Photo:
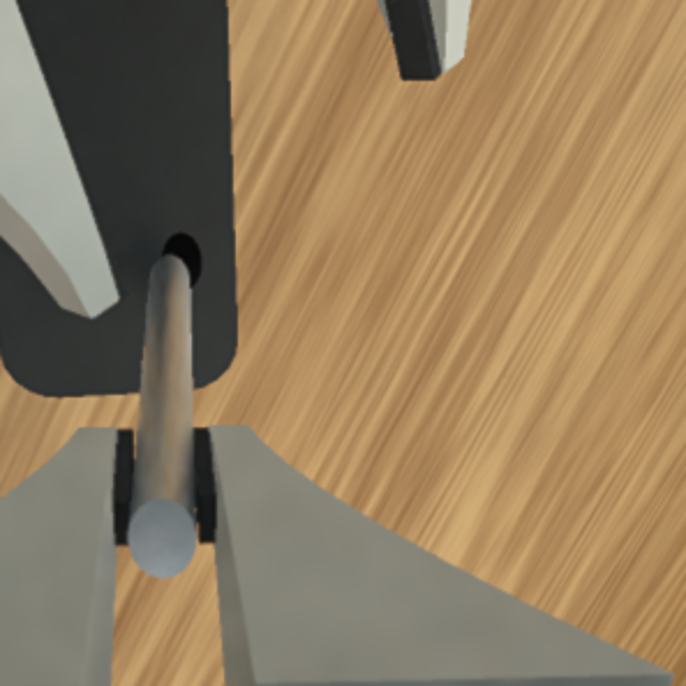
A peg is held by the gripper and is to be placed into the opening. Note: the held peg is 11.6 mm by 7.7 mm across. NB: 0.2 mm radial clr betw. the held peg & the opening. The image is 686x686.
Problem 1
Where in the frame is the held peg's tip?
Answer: (169, 284)
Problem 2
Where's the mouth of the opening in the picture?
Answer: (181, 262)
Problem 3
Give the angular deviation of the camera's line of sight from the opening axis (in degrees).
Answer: 18°
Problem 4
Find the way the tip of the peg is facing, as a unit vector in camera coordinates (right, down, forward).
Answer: [0.01, -0.52, 0.86]
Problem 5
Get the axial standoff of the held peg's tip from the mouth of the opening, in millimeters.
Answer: 7.8 mm
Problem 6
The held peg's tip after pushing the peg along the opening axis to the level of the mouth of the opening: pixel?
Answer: (169, 271)
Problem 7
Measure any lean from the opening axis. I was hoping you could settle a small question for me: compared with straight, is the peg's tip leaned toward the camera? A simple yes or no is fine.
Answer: Yes
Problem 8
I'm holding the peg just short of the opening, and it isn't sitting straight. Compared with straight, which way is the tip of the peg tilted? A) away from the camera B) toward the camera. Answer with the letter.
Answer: B
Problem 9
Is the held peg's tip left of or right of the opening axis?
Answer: Left
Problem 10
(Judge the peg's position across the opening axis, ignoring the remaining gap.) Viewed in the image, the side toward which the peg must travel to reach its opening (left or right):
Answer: Right
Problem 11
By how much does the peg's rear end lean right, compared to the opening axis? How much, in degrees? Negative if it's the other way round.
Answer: 0
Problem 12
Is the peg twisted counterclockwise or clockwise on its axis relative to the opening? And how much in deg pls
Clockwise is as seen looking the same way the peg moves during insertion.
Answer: Clockwise, 3°
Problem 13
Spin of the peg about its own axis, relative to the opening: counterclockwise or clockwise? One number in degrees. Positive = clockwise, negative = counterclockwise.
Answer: 3
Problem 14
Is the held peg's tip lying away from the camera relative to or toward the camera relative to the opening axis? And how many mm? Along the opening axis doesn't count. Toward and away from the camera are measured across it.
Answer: Away, 1.9 mm
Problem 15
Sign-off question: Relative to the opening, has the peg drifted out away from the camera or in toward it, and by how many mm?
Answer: Out away from the camera, 1.9 mm
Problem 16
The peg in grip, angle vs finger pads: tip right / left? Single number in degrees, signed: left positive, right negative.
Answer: -2
